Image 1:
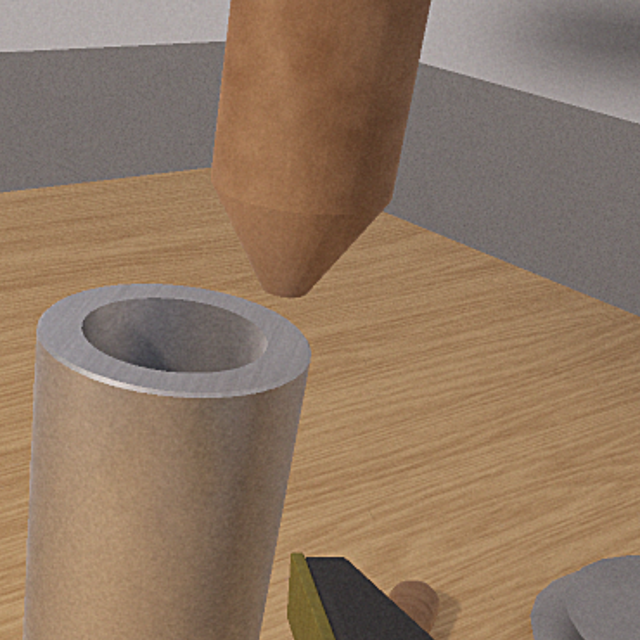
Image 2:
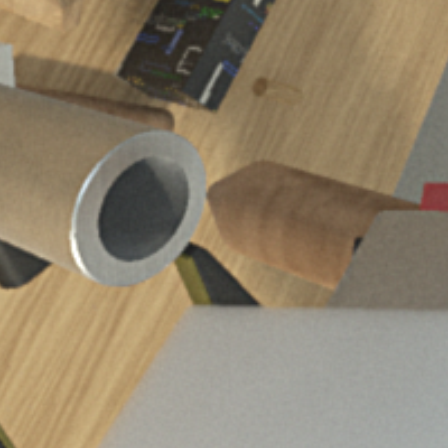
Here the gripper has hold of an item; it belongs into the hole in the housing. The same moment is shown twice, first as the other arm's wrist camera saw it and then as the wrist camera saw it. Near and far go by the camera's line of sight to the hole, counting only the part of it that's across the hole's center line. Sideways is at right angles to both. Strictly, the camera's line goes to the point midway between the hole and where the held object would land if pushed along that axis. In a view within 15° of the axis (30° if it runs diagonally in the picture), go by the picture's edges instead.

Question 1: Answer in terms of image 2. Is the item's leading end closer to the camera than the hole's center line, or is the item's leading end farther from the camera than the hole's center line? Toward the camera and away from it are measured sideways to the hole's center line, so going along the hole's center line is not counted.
farther
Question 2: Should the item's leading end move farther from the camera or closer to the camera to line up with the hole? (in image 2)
closer
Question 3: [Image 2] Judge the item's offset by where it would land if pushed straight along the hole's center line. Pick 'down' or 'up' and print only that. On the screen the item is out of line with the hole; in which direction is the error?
up
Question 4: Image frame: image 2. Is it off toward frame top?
Yes
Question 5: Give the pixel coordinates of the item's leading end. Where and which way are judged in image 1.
(284, 289)
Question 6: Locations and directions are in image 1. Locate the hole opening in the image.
(174, 332)
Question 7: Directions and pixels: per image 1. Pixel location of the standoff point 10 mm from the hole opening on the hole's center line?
(184, 247)
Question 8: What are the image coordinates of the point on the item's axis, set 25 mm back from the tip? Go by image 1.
(322, 45)
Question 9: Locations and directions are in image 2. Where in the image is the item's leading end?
(215, 192)
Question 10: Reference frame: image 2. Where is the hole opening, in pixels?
(146, 208)
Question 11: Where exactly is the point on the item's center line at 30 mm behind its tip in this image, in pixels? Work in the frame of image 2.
(326, 230)
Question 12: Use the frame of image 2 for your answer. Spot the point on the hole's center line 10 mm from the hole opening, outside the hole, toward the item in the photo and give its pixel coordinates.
(180, 220)
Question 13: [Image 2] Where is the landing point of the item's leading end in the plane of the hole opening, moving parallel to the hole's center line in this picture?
(192, 185)
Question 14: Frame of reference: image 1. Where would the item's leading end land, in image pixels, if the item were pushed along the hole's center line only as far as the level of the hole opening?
(275, 348)
